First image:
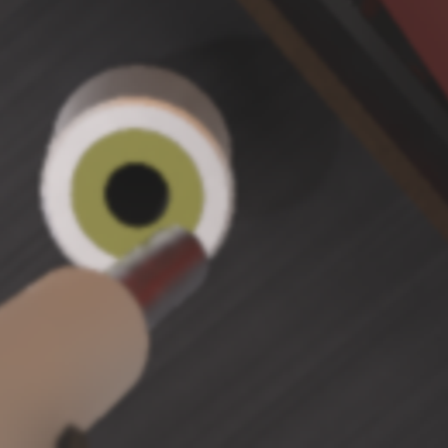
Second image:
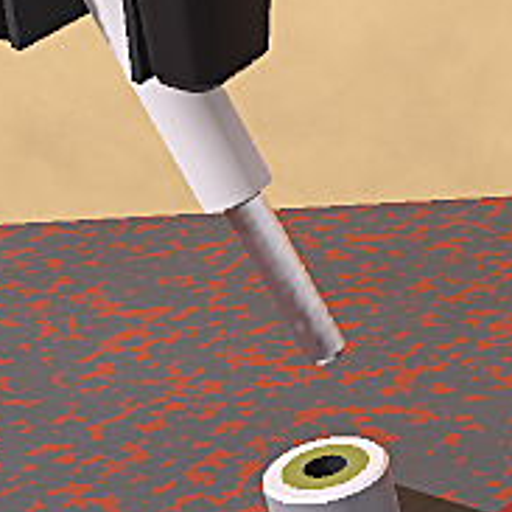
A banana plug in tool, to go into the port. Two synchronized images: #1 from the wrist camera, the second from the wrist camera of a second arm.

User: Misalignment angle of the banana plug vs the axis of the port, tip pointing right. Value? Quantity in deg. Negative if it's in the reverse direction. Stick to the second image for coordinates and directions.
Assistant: 16

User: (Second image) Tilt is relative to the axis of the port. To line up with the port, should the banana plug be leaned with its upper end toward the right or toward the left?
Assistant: Its upper end should be leaned toward the right.

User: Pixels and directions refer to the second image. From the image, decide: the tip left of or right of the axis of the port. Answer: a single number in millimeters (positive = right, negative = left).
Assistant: 3

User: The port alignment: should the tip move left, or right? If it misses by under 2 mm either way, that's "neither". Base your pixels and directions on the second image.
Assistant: Left

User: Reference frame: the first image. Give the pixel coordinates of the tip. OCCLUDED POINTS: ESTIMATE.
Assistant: (179, 257)

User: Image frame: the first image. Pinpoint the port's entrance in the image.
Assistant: (136, 194)

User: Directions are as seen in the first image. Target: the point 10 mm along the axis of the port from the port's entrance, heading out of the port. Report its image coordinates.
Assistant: (132, 239)

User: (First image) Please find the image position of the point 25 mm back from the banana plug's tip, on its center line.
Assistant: (37, 372)

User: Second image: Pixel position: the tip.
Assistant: (329, 356)

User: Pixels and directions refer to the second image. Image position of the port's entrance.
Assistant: (324, 466)

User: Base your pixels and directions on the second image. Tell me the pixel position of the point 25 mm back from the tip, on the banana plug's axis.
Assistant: (200, 125)

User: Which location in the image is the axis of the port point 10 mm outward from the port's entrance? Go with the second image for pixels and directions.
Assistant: (304, 378)

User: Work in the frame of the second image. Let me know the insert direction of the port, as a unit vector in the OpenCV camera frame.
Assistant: [0.12, 0.88, 0.46]

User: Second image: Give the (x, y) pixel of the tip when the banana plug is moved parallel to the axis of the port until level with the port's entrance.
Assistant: (353, 462)

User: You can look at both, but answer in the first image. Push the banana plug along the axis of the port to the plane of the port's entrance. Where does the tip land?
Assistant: (180, 202)

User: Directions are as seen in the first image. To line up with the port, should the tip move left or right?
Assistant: Left

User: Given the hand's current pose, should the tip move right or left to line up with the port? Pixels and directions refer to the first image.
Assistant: Left
